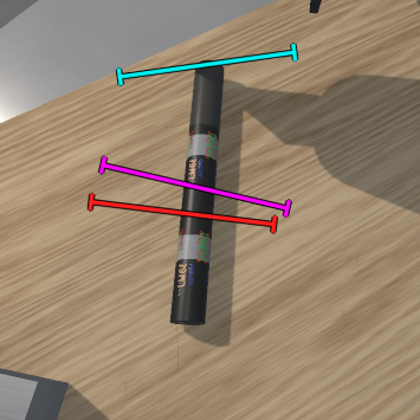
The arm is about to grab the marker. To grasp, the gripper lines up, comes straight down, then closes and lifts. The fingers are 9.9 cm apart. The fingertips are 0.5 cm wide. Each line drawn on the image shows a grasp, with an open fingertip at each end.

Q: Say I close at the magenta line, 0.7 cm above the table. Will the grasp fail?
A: No.
